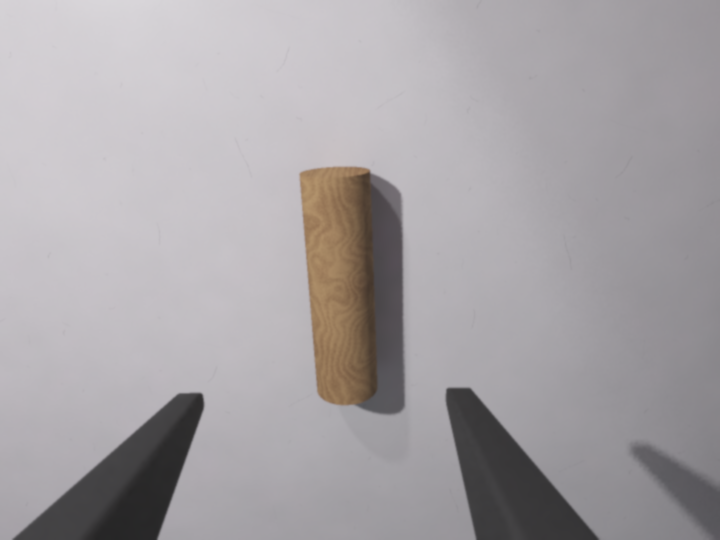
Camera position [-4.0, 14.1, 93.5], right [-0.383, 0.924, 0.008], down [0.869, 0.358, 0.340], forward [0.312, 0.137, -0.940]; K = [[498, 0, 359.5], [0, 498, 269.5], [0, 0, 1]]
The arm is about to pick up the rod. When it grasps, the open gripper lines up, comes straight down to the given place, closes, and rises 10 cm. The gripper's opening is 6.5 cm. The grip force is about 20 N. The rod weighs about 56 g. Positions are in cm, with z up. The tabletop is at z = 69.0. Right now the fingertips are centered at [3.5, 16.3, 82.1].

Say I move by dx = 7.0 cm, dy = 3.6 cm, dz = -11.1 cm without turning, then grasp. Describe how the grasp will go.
The fingers miss it, and close on air.

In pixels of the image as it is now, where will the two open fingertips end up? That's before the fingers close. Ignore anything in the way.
[291, 403] and [413, 401]
